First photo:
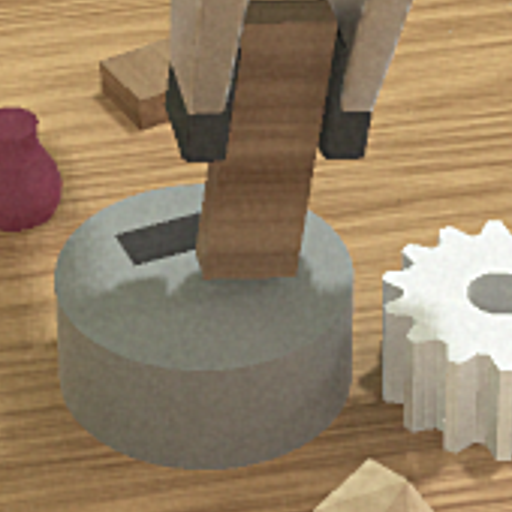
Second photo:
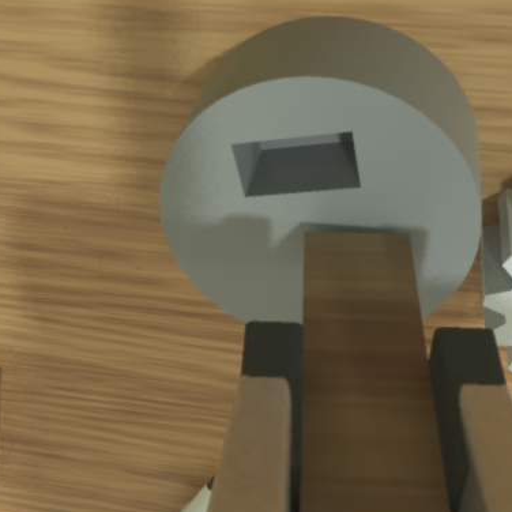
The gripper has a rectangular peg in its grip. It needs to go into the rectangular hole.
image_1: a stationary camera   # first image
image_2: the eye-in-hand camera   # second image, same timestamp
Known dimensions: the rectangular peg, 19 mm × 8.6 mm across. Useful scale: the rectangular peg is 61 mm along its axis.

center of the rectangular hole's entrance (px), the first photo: (173, 237)
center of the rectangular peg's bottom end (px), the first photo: (245, 265)
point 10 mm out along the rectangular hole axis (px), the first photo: (172, 198)
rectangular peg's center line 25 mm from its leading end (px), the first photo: (261, 163)
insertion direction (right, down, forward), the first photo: [0.04, 0.85, 0.53]
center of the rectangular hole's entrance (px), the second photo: (296, 165)
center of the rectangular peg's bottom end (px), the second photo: (355, 251)
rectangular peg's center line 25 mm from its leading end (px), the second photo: (360, 346)
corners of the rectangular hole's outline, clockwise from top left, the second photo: (230, 144), (352, 131), (360, 187), (244, 197)
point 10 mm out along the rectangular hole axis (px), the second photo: (287, 197)
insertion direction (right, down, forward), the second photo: [0.21, -0.65, 0.73]
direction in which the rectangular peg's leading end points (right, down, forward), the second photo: [0.08, -0.67, 0.74]
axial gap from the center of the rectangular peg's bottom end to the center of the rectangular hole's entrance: 2.8 mm
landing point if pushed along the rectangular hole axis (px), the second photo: (356, 242)
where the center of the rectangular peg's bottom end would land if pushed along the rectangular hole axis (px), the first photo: (245, 275)

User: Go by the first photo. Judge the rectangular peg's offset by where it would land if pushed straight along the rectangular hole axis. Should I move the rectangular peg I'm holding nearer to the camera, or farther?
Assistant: I should move it farther.

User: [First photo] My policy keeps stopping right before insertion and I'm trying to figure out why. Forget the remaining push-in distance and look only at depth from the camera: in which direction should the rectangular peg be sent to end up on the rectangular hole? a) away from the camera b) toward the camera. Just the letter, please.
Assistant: a

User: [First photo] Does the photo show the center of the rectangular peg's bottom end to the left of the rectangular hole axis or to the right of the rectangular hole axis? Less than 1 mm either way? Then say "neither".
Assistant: right

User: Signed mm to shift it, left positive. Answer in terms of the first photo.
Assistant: 14.5 mm

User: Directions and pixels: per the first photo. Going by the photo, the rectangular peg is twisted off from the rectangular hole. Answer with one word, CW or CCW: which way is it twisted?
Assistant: CW

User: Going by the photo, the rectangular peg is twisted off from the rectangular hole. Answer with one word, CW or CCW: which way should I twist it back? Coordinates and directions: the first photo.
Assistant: CCW

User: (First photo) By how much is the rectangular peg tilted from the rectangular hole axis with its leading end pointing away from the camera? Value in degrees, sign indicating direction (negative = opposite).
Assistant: -1

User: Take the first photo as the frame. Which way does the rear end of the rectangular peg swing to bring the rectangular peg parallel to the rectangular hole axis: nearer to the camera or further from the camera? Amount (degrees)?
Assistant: nearer, 1°
